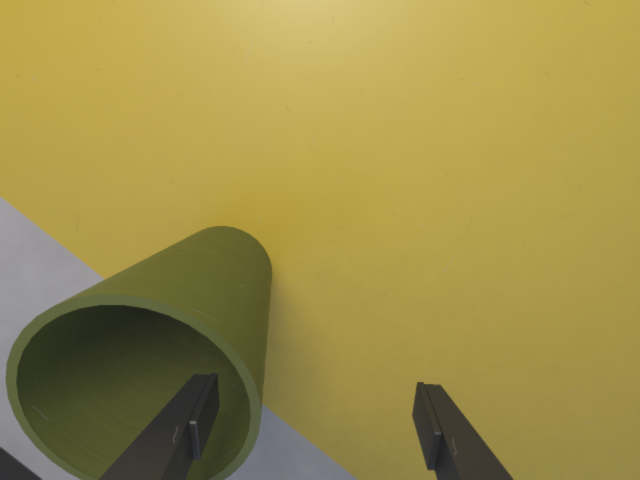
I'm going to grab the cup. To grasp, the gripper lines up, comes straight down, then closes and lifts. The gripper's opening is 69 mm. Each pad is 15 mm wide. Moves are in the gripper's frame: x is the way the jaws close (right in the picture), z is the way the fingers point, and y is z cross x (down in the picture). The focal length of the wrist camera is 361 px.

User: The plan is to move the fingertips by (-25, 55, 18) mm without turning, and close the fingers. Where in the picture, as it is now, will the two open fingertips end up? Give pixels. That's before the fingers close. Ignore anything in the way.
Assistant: (182, 458) and (335, 465)

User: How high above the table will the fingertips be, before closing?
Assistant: 90 mm

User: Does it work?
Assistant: No.

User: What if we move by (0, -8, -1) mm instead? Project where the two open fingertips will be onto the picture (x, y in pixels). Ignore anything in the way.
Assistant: (217, 373) and (417, 381)

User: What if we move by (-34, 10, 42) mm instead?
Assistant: (173, 340) and (319, 346)

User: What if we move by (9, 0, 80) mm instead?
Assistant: (274, 289) and (397, 294)
